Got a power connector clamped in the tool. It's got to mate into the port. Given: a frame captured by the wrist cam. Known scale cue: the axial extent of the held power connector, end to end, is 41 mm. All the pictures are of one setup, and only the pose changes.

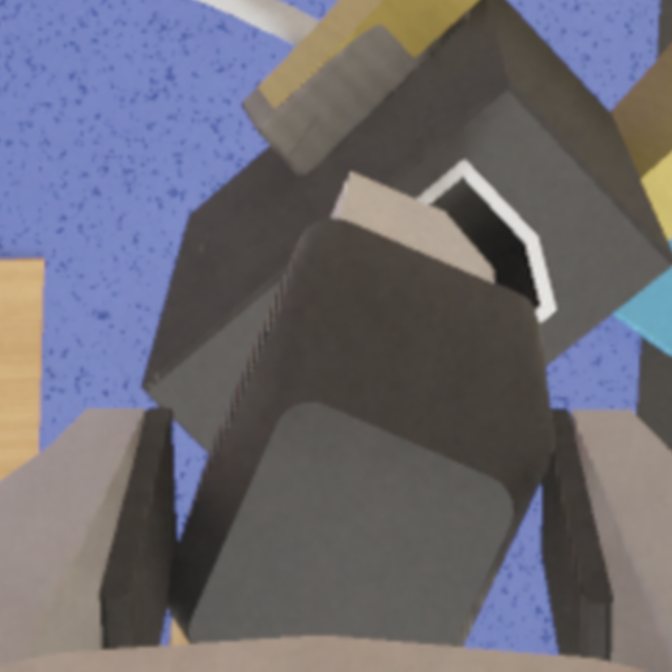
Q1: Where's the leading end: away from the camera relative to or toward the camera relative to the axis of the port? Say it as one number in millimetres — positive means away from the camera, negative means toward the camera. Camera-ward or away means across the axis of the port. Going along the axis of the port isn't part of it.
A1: -6
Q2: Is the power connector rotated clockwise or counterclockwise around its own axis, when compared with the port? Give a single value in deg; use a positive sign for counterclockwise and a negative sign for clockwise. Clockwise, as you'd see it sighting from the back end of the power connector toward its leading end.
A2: 25
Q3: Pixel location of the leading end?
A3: (383, 307)
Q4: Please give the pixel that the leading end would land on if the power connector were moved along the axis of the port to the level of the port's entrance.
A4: (381, 242)

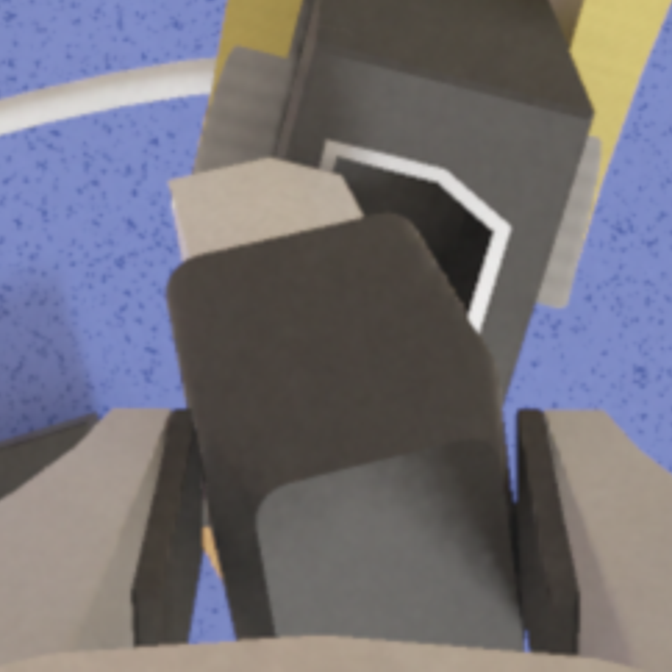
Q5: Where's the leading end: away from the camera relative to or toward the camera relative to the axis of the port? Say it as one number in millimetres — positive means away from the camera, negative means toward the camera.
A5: -2
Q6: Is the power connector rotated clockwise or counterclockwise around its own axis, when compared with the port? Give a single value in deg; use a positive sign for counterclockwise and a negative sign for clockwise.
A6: 23
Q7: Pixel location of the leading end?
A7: (269, 267)
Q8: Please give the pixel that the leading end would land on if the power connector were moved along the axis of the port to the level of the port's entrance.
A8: (271, 255)

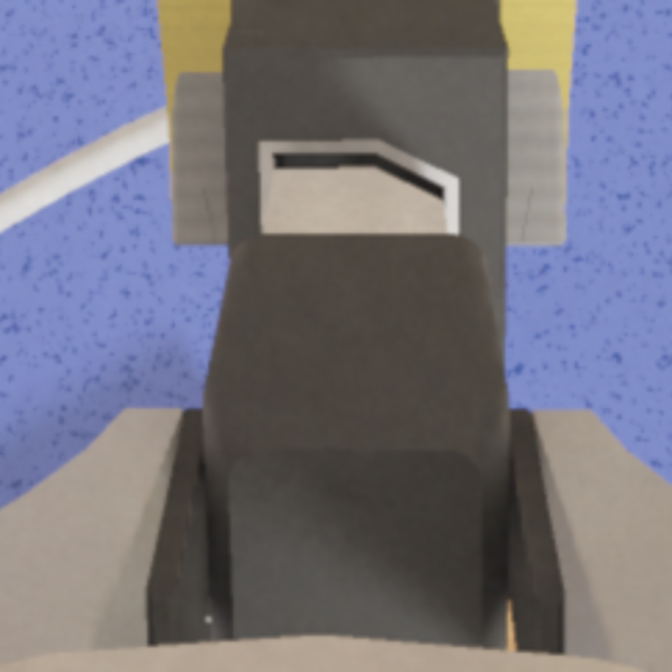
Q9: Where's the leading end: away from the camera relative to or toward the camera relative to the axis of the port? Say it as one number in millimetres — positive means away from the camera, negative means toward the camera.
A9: 0
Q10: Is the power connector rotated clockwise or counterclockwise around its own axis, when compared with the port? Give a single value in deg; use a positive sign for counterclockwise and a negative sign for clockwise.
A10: 0
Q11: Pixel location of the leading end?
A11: (360, 277)
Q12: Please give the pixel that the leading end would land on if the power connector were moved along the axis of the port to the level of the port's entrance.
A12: (360, 264)

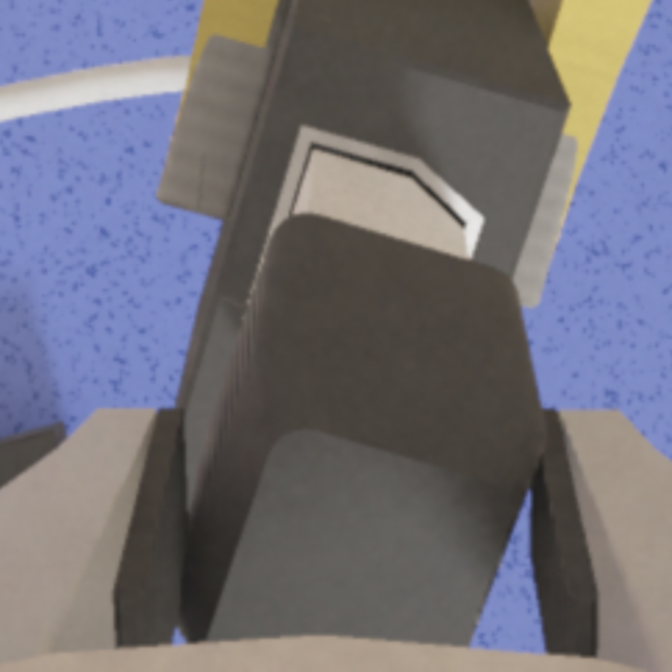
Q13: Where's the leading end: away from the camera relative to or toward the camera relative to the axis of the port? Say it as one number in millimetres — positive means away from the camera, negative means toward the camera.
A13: 0
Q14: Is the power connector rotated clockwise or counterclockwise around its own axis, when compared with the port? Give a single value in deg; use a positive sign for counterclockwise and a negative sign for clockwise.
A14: -1
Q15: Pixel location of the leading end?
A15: (359, 277)
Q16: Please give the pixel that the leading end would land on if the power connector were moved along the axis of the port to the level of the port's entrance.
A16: (359, 274)
